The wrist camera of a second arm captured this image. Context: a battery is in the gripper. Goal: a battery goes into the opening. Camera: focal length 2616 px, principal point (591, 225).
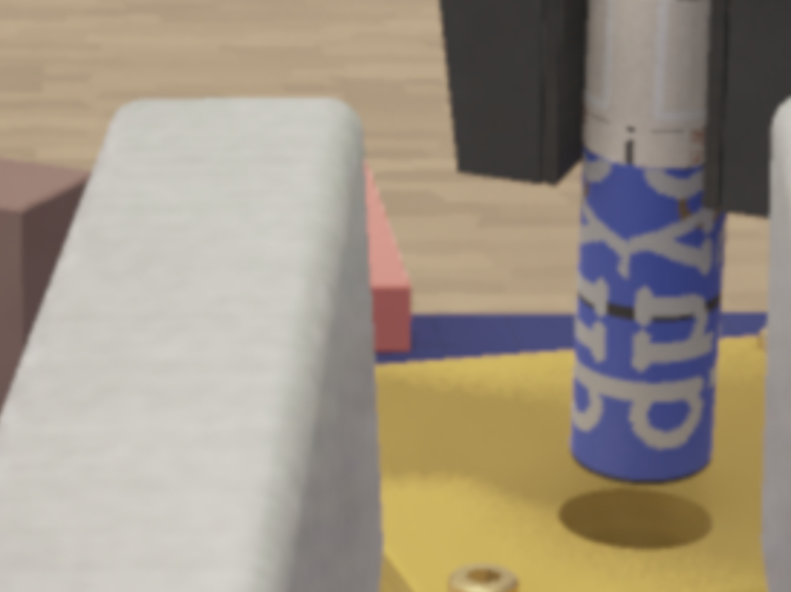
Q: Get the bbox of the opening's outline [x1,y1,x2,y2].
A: [558, 488, 713, 549]
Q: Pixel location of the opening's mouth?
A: (635, 518)
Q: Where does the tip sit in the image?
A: (641, 456)
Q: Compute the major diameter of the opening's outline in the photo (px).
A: 156 px
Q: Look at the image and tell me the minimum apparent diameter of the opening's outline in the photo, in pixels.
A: 60 px
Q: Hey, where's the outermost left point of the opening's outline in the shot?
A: (558, 513)
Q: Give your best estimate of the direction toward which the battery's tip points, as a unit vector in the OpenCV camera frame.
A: [-0.04, 0.94, 0.35]
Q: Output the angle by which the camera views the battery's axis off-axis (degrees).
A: 64°
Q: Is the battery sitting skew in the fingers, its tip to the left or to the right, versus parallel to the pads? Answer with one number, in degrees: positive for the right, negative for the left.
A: -1
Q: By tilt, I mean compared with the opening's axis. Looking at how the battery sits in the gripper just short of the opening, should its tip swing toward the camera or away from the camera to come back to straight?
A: Its tip should swing 4° toward the camera.
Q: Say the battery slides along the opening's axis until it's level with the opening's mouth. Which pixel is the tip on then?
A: (638, 500)
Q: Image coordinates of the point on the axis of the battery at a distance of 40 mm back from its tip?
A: (660, 77)
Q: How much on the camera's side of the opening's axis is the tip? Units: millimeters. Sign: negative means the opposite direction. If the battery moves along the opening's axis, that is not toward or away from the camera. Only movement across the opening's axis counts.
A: -5
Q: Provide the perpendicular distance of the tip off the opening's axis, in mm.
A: 5 mm
